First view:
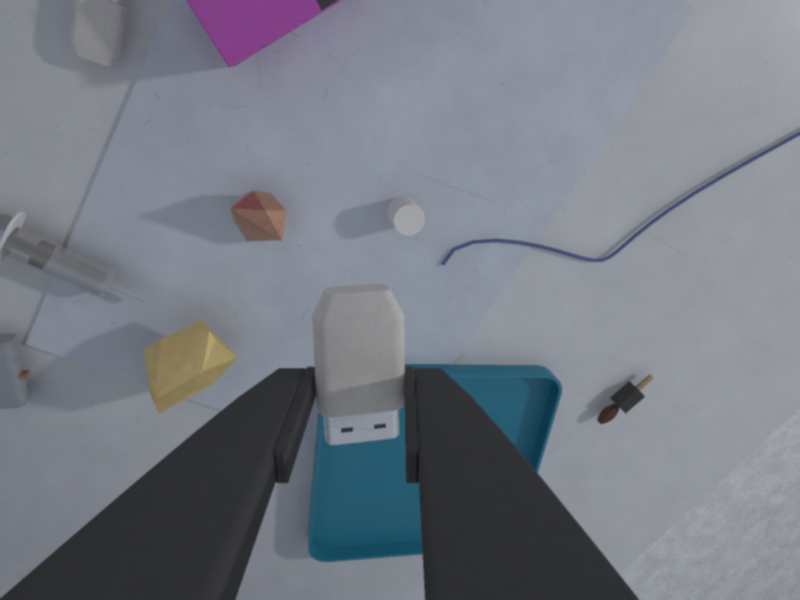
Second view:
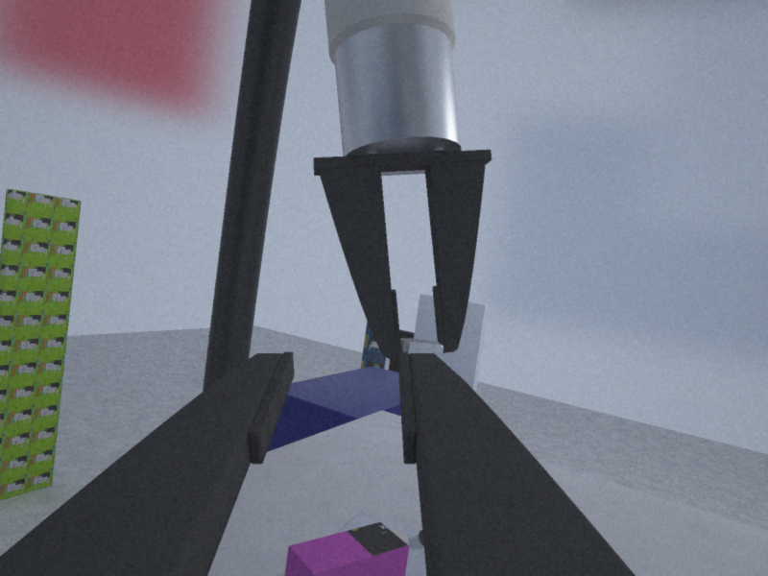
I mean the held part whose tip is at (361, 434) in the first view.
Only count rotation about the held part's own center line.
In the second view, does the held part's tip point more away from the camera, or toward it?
toward
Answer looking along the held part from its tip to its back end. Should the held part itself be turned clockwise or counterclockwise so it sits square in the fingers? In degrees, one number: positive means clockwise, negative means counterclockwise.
-12.1
